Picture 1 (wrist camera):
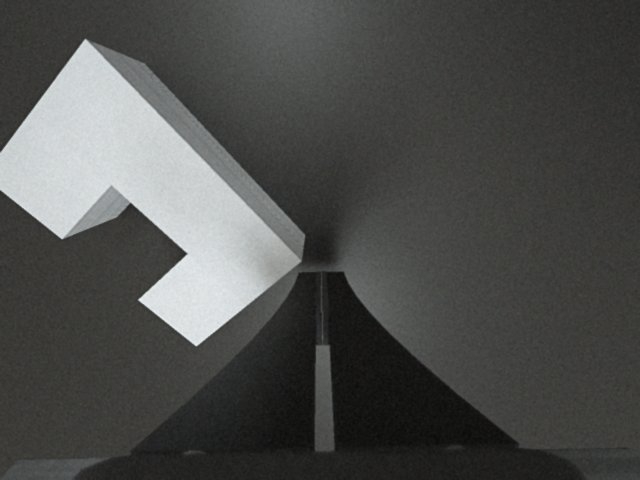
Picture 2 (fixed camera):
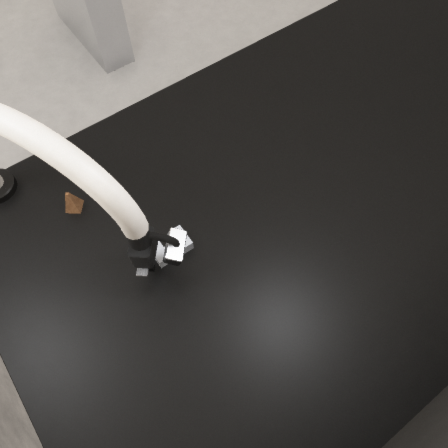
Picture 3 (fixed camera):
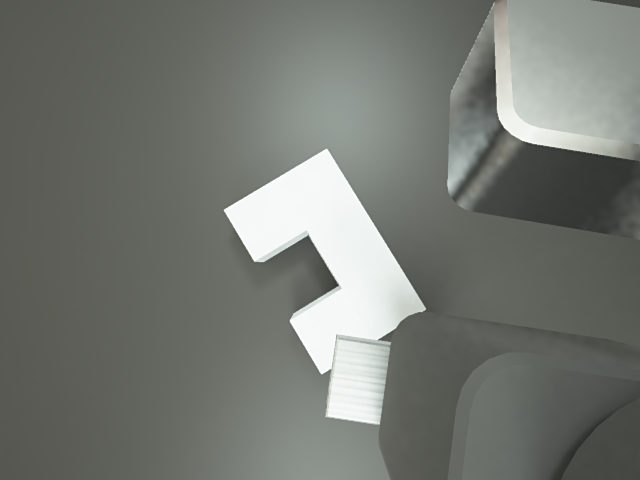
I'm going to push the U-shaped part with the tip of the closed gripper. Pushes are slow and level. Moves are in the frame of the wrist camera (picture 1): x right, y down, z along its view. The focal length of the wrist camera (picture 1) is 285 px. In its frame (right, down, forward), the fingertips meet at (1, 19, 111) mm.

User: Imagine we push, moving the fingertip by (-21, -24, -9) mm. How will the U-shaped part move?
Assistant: It slides, and turns counterclockwise by about 15° (seen from above).

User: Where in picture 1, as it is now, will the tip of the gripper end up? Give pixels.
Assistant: (263, 225)
